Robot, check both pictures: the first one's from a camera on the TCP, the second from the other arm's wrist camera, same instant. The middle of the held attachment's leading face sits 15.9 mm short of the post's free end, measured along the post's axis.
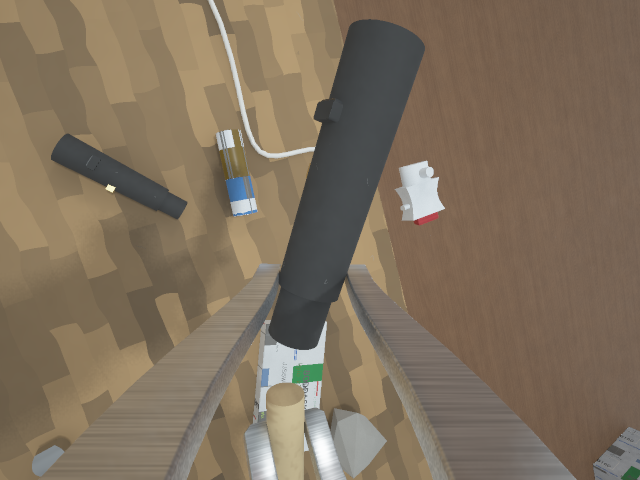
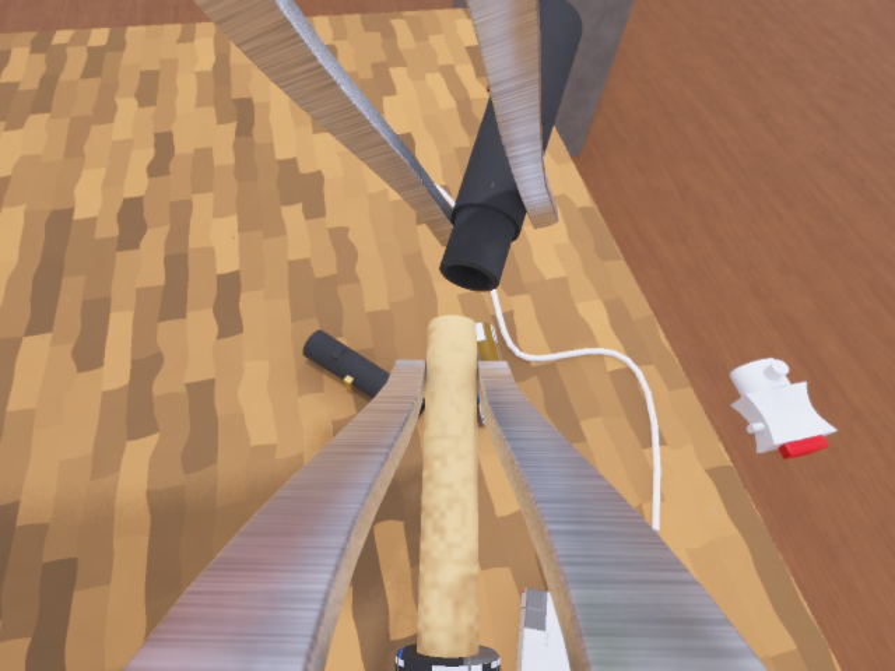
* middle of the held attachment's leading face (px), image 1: [293, 336]
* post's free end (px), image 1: [285, 393]
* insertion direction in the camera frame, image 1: [-0.01, 0.98, 0.20]
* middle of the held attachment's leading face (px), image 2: [468, 277]
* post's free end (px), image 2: [452, 325]
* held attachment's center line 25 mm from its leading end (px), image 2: [493, 198]
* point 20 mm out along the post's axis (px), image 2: [453, 254]
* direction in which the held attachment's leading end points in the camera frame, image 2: [-0.29, 0.91, -0.30]
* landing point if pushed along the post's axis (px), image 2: [468, 333]
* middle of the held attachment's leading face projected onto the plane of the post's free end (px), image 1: [293, 382]
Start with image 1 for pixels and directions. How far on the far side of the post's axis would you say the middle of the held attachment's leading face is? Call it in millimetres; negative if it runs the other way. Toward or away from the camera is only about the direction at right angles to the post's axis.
+6
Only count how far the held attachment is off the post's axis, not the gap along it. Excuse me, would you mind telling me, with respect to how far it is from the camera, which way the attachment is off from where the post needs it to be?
Too far from the camera
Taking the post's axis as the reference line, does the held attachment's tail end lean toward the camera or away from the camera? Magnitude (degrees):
1° away
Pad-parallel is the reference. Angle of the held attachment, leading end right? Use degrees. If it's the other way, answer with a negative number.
-16
